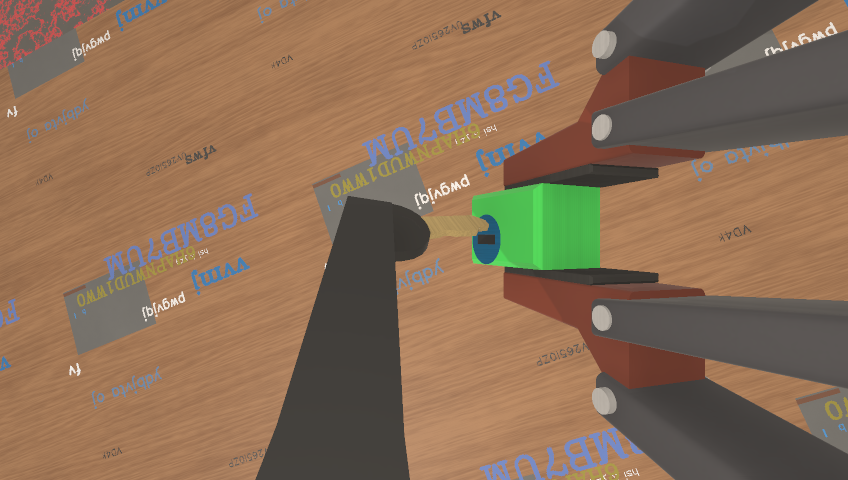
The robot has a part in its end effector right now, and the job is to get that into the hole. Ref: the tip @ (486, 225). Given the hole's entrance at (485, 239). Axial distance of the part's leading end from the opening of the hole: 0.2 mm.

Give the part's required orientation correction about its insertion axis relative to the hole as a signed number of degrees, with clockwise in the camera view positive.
-35.8°

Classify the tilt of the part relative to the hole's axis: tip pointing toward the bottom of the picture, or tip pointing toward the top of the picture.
Up

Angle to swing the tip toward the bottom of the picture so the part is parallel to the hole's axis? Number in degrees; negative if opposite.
3.2

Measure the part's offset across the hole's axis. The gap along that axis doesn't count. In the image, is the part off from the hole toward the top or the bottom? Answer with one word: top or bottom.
top

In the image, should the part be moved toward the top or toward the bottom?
Bottom

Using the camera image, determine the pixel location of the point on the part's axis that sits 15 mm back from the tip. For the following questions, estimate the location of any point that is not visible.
(437, 227)

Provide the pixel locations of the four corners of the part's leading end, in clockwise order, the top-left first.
(485, 220), (489, 224), (487, 230), (483, 225)

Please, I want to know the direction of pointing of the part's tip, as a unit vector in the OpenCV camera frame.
[0.91, -0.05, 0.41]

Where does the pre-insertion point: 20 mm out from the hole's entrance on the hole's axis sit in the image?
(420, 239)

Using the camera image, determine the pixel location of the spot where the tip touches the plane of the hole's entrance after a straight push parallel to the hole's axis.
(486, 225)

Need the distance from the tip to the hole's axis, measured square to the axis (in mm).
4 mm
